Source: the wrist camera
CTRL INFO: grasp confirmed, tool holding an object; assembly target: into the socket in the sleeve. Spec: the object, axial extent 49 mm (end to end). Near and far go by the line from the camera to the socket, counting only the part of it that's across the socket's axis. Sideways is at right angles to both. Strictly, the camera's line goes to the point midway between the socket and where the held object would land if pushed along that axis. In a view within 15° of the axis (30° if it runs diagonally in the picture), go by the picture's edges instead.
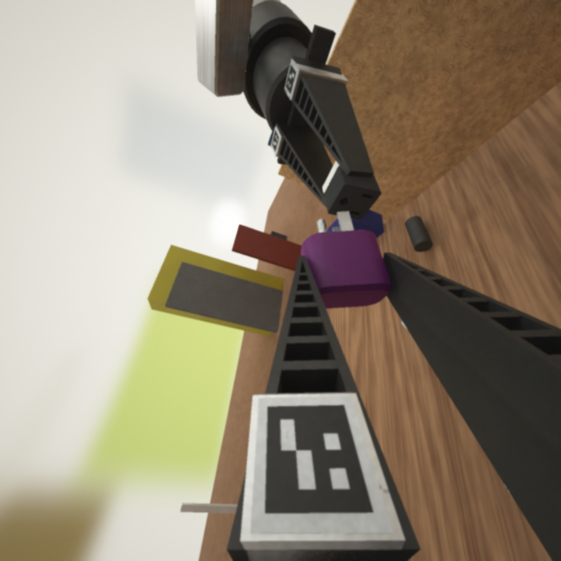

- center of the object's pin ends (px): (331, 220)
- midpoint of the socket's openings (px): (353, 203)
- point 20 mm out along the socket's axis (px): (361, 228)
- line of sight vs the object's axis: 51°
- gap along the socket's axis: 9 mm
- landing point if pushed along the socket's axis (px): (328, 209)

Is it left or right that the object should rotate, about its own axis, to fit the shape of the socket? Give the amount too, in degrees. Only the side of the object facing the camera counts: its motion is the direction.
right, 16°

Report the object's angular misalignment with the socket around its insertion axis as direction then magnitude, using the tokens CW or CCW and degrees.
CCW 16

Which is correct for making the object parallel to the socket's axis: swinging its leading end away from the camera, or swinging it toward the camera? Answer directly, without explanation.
away

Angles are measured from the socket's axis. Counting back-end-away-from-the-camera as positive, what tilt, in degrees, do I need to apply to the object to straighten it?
-5 degrees

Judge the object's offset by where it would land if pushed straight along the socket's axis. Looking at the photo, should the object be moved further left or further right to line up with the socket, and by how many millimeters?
Further right, 14 mm

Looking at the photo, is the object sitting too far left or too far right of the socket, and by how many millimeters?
Too far left, 14 mm
